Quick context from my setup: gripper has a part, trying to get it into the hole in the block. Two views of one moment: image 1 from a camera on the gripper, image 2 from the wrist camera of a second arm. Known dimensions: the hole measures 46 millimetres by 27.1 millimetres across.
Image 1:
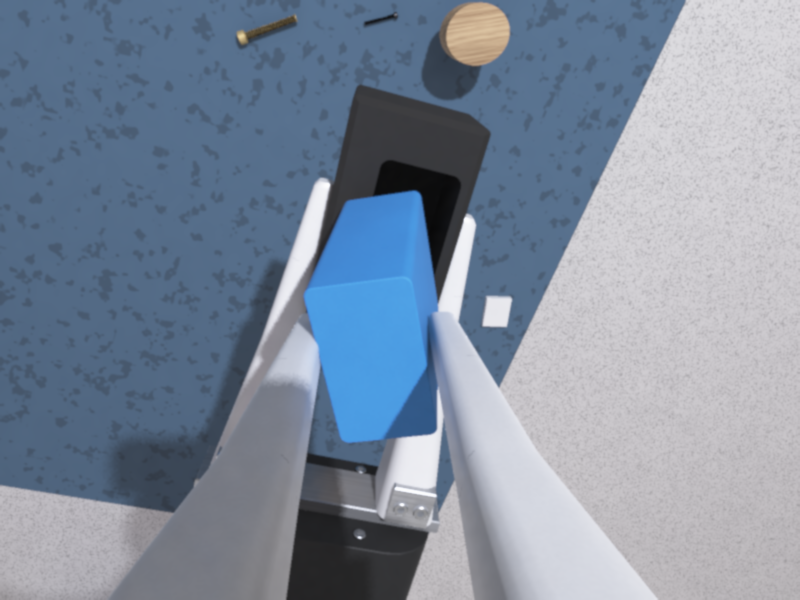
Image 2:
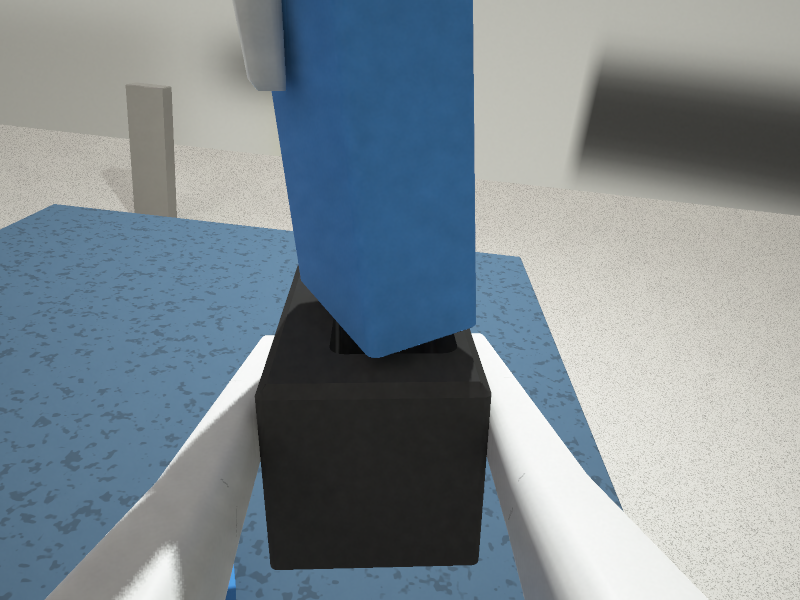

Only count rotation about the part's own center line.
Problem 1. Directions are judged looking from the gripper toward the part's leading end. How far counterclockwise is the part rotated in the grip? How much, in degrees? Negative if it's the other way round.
10
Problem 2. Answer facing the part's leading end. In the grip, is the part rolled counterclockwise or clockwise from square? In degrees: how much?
10° clockwise
